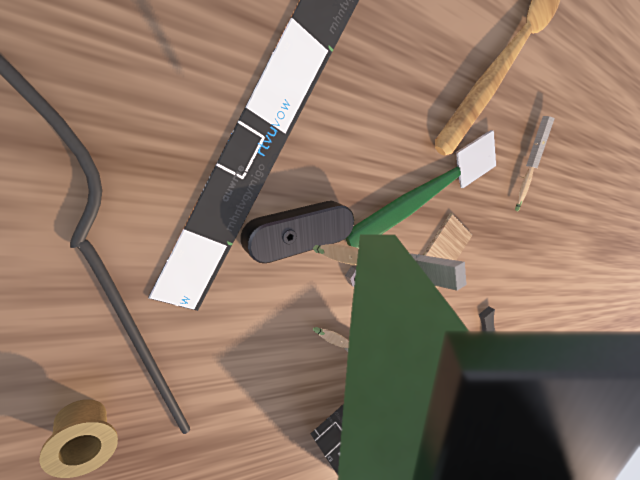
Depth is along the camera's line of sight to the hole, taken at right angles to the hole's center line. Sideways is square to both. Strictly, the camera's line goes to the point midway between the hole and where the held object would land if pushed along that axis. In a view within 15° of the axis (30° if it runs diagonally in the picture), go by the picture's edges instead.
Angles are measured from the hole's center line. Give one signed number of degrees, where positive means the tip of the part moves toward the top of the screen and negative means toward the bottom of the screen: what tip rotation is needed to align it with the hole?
14

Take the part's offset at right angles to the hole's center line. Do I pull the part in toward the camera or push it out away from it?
Push it out away from the camera, 3.2 mm.

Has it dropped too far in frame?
No

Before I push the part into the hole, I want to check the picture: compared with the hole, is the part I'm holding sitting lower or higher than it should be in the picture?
higher
